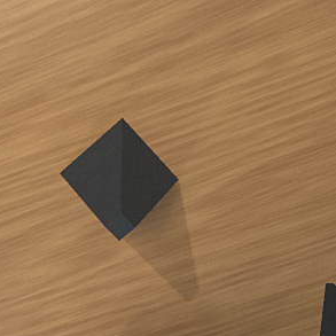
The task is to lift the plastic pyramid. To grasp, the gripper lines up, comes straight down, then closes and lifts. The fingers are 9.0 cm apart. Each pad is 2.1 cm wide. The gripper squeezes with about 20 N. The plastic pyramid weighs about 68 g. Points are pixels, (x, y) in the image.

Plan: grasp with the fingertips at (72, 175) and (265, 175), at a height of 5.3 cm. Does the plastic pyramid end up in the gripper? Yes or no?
No
